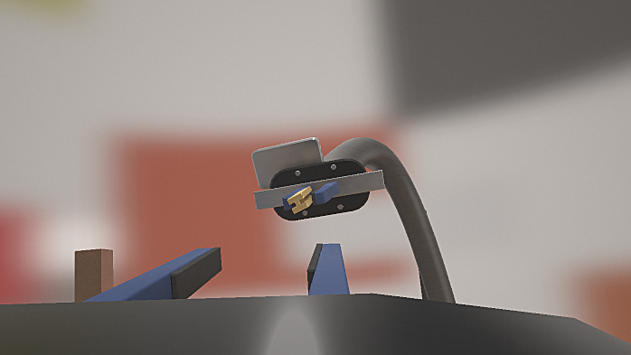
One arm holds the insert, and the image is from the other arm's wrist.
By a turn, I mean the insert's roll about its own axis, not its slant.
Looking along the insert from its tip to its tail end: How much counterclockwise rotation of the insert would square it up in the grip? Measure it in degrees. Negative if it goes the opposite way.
-17
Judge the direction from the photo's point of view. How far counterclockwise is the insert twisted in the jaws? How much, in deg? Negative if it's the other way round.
17
